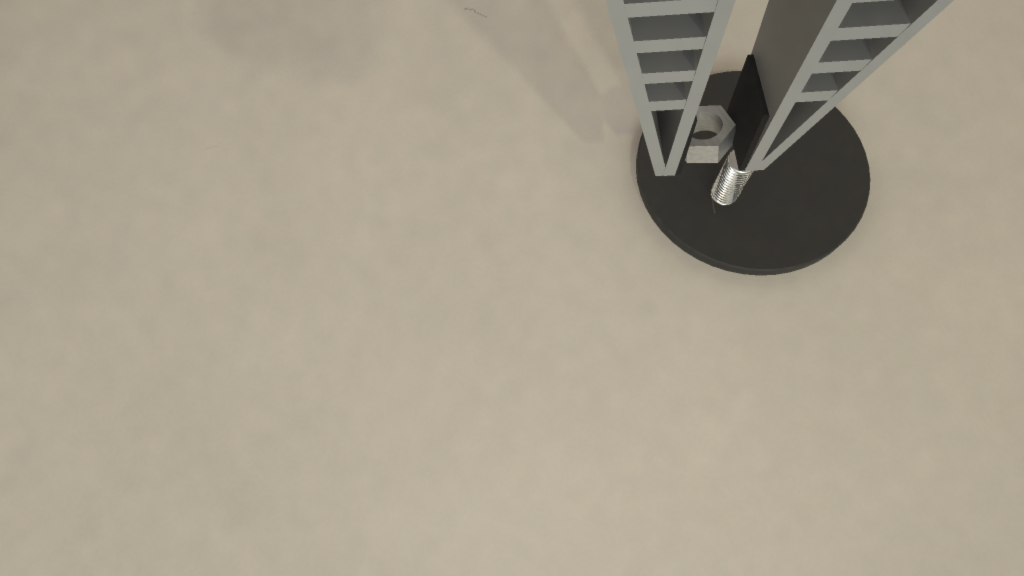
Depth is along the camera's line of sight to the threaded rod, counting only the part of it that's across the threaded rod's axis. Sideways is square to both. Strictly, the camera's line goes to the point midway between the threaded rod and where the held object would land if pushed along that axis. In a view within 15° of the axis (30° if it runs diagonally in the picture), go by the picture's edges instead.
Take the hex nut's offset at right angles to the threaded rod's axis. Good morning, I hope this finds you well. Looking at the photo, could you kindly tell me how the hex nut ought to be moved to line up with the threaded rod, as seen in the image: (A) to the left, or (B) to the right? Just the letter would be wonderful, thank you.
B
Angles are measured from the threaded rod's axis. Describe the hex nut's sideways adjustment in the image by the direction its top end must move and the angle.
Right, 15°
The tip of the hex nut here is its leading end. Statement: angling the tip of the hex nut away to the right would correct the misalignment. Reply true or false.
false
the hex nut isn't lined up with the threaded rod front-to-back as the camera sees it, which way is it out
forward, toward the camera
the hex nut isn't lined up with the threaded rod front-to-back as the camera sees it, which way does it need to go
back, away from the camera
